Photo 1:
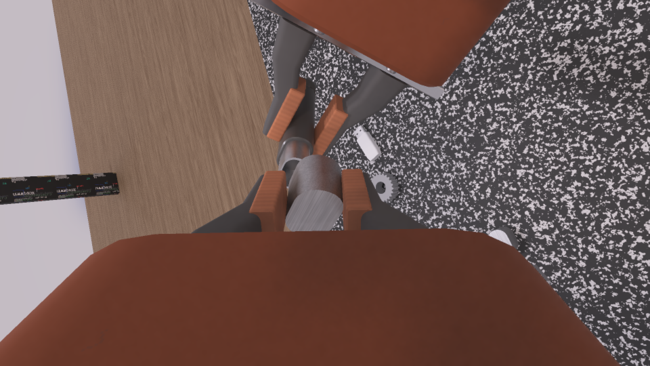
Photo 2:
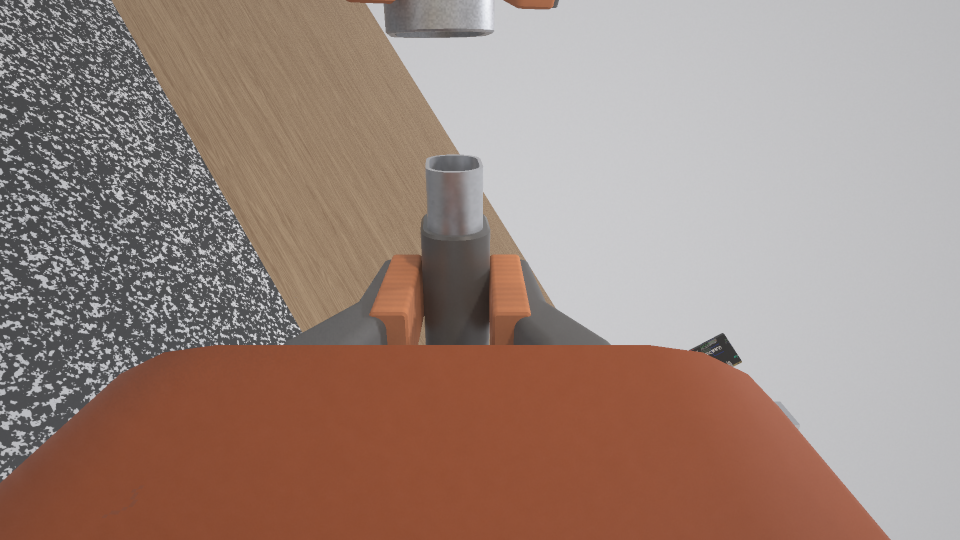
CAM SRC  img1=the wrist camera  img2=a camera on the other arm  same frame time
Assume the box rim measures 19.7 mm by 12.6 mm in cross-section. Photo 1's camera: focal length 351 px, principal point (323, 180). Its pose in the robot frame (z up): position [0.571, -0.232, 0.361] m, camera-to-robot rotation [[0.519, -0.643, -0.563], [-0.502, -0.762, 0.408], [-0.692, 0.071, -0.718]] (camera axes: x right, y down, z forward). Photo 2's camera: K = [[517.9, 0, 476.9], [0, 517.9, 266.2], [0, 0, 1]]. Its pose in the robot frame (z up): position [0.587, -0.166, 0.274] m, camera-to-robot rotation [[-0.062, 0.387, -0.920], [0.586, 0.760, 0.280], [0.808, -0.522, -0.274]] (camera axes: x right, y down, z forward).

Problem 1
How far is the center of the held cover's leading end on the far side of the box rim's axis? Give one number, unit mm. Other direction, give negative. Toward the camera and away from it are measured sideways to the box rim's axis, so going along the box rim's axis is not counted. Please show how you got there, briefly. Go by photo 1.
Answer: Photo 1: leading end at (314, 178), box rim at (292, 173)
Photo 2: leading end at (439, 34), box rim at (453, 162)
Let g be the gap along the axis, d the offset away from photo 1's camera, and s the offset to the right in photo 1
s ≈ 9.3 mm
In photo 1 it looks 1.0 mm out along the axis: 0.65 g + 0.76 d - 0.03 s = 1.0
In photo 2 it looks 20.8 mm out along the axis: 0.98 g + 0.19 d - 0.07 s = 20.8
Solving: g = 25.8 mm, d = -20.4 mm
Answer: -20.4
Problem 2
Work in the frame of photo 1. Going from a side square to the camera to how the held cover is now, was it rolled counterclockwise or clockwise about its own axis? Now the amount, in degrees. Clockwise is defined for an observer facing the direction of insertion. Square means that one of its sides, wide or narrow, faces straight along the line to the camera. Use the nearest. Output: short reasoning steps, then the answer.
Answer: Across its leading end, its midline runs from (293, 172) to (335, 184)
Square to the camera, that would run from (292, 178) to (336, 179)
So it's rolled about 20° clockwise
Answer: clockwise, 20 degrees
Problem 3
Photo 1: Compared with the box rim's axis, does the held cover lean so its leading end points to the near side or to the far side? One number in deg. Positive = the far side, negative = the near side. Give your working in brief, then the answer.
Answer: Leading end at (314, 178)
10 mm back along its center line: (314, 197)
If it were straight, that would be at (314, 196)
The difference has a component of 0.4 px to the far side
At about 1.99 px/mm, that's 0.4 / 1.99 = 0.2 mm
Its rear end leans asin(0.2 / 10) = 1° that way, so its leading end points to the near side
Answer: -1
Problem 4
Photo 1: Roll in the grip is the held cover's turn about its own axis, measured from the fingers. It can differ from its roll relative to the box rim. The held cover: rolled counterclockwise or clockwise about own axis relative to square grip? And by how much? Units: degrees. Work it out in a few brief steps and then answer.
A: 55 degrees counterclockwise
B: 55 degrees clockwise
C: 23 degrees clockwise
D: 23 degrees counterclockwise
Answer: Across its leading end, its midline runs from (293, 172) to (335, 184)
Square in the fingers, that would run from (292, 179) to (336, 178)
So it's rolled about 23° clockwise
Answer: C
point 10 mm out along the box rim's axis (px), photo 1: (291, 188)
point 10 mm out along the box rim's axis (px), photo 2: (453, 116)
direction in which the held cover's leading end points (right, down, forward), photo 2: [0.01, 0.93, 0.37]
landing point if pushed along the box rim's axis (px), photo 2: (443, 186)
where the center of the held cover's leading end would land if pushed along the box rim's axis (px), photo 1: (315, 140)
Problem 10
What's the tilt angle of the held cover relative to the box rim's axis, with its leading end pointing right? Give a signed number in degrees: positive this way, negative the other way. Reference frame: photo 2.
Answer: 1
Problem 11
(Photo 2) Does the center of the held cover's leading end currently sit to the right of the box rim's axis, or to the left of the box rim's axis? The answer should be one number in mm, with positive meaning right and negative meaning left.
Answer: -2.1
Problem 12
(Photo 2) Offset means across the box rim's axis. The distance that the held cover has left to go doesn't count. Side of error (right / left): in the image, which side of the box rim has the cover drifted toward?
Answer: Left
